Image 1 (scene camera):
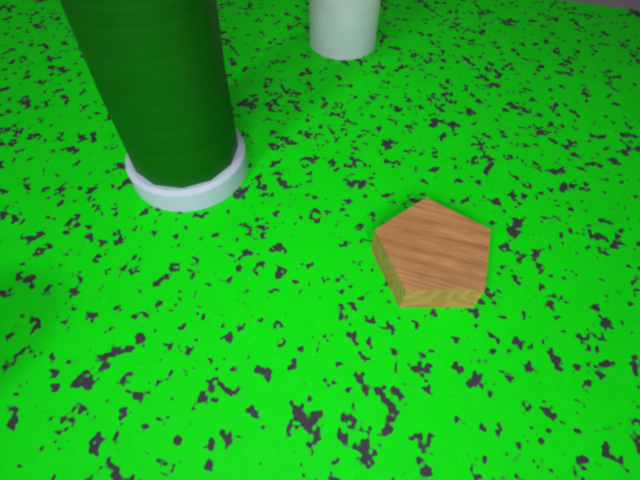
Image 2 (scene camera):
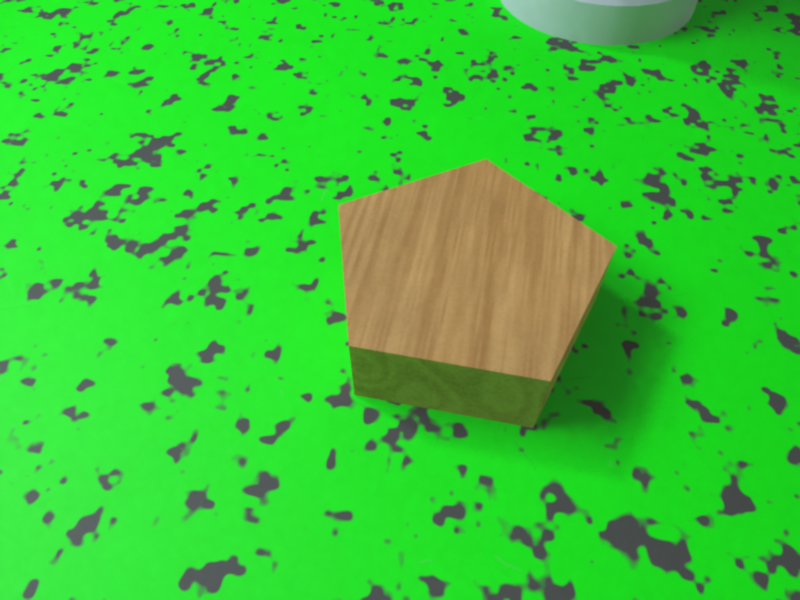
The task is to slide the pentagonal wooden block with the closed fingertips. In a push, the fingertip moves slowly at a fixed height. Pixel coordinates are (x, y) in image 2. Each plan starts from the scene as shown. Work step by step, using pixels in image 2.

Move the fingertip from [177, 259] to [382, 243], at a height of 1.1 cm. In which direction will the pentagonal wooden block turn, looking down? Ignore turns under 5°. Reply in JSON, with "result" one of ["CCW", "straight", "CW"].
Center of mass: [463, 287]
Looking along the push, its line passes 2.0 cm left of the center of mass.
Pushing on the left turns it clockwise.
Answer: {"result": "CW"}

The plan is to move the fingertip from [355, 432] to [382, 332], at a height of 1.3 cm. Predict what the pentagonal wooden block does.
Center of mass: [463, 287]
Looking along the push, its line passes 1.8 cm left of the center of mass.
Pushing on the left turns it clockwise.
Answer: It slides, and turns clockwise by about 20° (seen from above).
